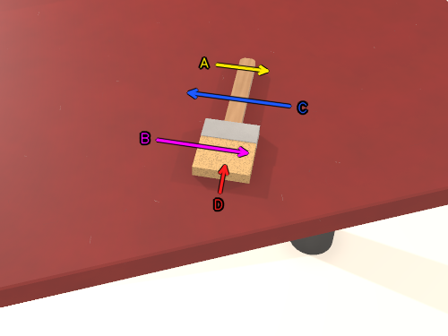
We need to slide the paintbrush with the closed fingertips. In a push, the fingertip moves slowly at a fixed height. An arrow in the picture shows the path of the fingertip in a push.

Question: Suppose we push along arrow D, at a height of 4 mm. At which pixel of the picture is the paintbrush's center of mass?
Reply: (232, 128)

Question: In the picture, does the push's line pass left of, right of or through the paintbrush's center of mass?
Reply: Through it

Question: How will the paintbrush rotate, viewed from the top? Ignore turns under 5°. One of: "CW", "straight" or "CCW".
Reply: straight
